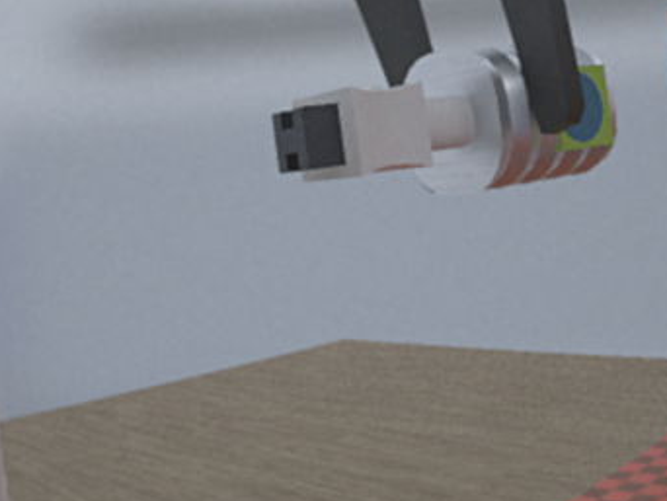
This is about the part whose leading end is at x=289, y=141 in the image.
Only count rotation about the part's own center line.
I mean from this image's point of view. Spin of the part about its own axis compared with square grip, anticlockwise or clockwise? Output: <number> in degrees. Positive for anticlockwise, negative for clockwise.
-15
